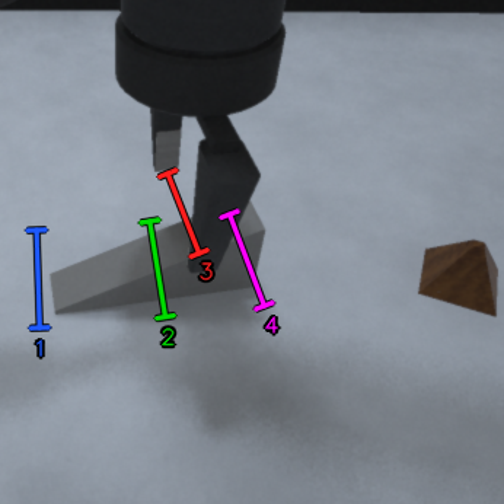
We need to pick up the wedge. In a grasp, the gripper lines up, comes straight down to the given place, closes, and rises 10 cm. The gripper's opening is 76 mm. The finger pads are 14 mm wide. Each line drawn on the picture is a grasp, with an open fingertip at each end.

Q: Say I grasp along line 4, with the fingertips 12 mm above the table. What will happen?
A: It's held firmly, and lifts cleanly.
